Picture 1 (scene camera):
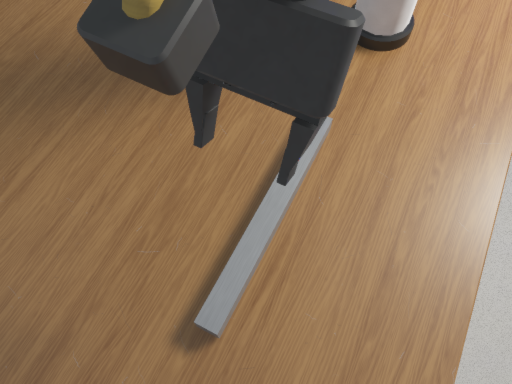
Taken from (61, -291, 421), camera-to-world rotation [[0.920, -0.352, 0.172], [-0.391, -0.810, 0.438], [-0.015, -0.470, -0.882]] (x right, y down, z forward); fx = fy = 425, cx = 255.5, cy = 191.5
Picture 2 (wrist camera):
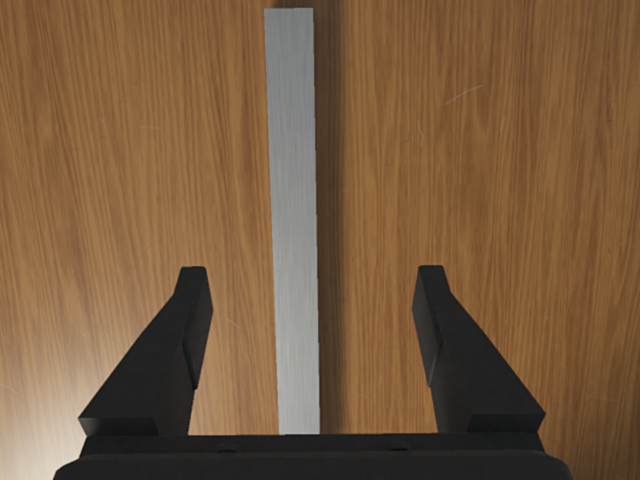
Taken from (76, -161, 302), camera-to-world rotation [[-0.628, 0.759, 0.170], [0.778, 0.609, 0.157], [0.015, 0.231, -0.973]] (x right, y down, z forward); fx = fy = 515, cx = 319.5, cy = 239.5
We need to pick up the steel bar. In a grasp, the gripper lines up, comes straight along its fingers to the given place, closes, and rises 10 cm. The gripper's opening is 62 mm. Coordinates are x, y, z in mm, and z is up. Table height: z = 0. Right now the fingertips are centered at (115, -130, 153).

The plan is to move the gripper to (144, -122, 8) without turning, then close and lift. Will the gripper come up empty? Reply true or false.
false

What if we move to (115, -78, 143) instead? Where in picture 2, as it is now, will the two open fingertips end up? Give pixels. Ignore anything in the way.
(339, 370) and (522, 368)

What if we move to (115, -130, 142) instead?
(217, 277) and (407, 276)

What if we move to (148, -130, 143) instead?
(158, 352) and (344, 351)

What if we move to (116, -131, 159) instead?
(200, 295) and (411, 293)
